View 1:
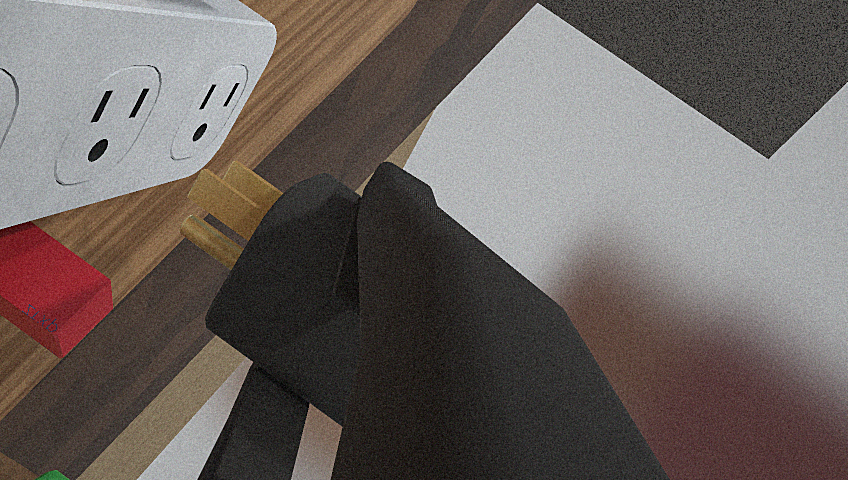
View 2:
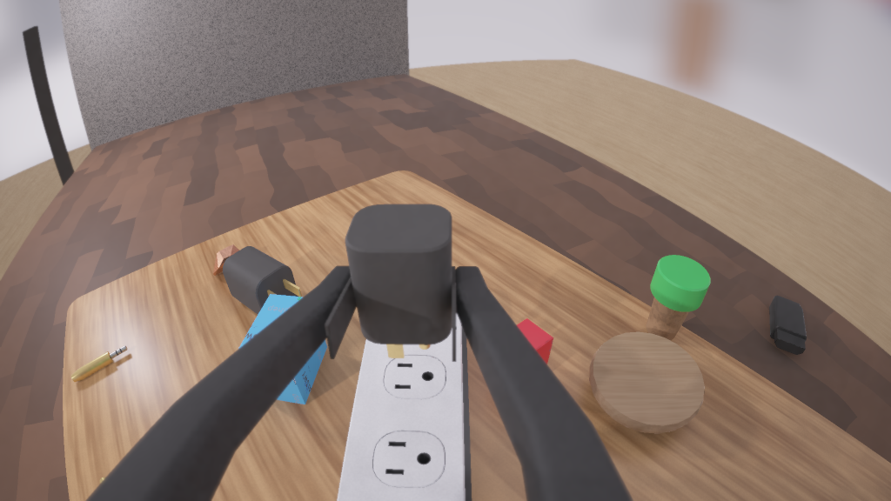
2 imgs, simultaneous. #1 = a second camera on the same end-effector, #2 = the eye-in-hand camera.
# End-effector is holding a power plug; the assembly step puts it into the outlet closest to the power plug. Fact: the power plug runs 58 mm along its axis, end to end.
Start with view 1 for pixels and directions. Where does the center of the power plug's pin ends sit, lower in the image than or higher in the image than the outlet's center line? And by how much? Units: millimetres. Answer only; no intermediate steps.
Lower, 1 mm
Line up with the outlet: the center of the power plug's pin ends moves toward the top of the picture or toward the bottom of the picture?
Up
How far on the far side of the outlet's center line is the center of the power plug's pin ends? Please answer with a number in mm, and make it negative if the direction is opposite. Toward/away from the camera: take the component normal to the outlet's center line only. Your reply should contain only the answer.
-3
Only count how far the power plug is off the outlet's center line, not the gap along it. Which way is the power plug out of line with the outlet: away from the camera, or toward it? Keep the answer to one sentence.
It is out of line toward the camera.
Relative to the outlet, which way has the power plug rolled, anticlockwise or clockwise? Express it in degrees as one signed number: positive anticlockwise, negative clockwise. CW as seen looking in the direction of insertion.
0
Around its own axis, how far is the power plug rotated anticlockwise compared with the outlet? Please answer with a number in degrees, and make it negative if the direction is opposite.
0
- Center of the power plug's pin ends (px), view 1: (199, 198)
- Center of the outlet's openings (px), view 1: (110, 126)
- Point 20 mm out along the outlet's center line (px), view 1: (190, 183)
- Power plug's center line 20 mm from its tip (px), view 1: (282, 258)
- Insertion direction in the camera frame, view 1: [-0.82, -0.58, 0.05]
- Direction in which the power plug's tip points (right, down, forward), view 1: [-0.82, -0.58, 0.05]
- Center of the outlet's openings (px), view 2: (414, 376)
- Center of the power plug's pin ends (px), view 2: (410, 346)
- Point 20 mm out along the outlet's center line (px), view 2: (412, 346)
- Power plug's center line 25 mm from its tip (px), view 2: (406, 300)
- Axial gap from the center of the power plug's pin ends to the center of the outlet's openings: 24 mm
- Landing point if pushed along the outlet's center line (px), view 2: (414, 382)
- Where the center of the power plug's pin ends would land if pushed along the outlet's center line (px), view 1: (100, 127)
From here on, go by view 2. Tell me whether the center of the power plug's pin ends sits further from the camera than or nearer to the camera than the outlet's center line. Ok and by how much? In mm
Nearer, 3 mm
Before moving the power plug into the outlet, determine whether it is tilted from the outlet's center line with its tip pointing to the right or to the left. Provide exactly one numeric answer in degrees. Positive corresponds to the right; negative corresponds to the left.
0
